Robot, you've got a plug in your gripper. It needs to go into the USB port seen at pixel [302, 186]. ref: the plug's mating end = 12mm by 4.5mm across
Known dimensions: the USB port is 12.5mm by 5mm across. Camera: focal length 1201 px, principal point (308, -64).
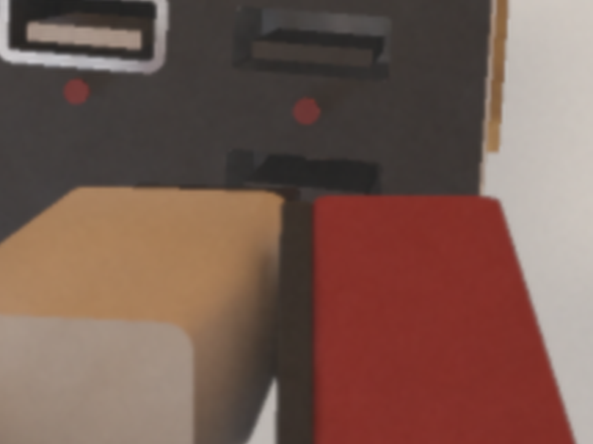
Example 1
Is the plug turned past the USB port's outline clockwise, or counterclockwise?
counterclockwise
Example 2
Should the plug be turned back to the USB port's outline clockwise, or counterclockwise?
clockwise
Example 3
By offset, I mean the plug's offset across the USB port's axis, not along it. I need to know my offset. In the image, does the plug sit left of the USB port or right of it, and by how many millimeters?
Left of it, 5 mm
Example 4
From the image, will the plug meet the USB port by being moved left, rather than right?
No
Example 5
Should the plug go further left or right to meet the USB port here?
right
